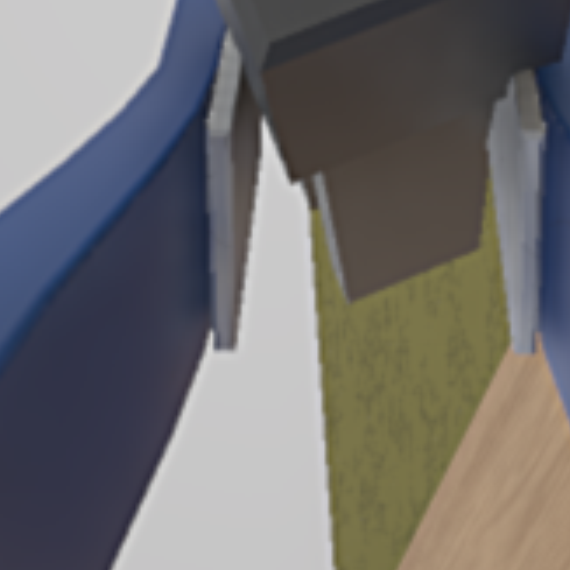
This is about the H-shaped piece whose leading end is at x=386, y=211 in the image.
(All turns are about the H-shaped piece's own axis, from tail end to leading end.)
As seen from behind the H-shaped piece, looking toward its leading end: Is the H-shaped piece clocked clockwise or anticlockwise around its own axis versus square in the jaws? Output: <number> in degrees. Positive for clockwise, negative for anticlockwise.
-23
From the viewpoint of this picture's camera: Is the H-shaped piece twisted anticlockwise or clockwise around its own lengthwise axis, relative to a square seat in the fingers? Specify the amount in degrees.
anticlockwise, 23 degrees
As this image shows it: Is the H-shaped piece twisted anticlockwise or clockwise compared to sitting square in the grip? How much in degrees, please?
anticlockwise, 23 degrees
